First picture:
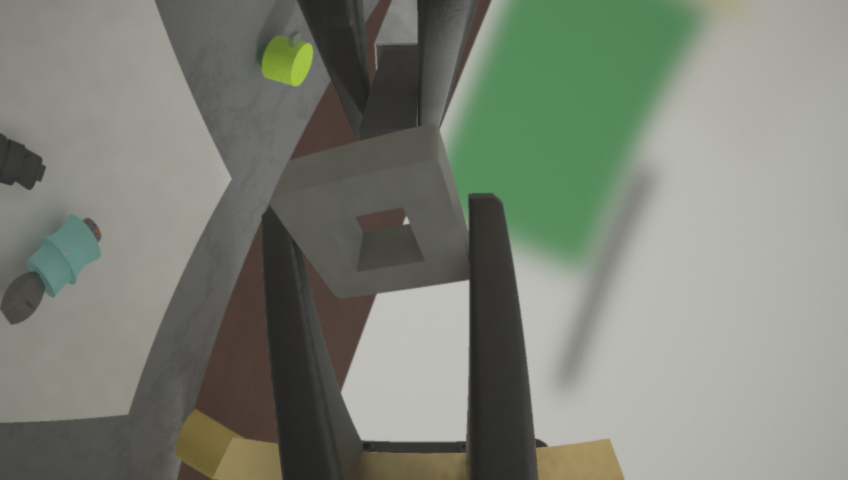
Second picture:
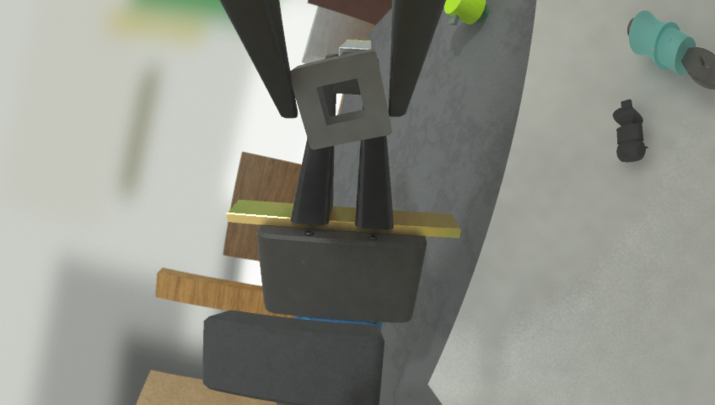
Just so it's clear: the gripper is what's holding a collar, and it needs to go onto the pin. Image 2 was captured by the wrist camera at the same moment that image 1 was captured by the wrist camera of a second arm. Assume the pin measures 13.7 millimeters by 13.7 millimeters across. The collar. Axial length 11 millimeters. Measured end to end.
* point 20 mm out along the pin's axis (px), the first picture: [381, 205]
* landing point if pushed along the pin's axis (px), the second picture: [347, 84]

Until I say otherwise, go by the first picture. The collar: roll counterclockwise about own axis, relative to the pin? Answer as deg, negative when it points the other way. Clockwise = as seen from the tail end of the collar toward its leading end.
16

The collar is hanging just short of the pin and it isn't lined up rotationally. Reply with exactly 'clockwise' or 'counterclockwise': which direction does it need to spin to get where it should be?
clockwise
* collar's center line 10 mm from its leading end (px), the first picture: [377, 237]
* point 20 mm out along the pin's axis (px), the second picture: [345, 87]
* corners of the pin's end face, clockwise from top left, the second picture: [333, 63], [365, 64], [363, 95], [332, 93]
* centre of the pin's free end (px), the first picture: [388, 151]
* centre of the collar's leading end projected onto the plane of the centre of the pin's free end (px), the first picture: [390, 143]
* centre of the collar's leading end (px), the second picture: [343, 95]
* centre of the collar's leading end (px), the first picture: [382, 202]
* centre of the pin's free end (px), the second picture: [348, 79]

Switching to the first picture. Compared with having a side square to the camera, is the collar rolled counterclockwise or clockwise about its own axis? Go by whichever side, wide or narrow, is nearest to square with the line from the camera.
counterclockwise
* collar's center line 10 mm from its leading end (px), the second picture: [341, 101]

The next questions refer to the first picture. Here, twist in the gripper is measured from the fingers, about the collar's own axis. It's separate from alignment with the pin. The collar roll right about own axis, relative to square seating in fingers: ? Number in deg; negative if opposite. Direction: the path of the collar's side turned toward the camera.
-11

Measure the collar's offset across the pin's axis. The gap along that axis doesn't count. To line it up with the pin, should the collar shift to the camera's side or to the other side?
the other side
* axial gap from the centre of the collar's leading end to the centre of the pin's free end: 21.9 mm

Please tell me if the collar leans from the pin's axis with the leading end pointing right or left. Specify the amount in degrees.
0 deg

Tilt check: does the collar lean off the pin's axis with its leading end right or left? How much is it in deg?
0 deg

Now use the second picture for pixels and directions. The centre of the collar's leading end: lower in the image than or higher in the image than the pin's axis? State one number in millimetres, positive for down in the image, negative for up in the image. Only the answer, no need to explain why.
2.5

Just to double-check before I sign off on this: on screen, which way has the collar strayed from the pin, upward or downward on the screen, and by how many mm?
Downward, 2.5 mm
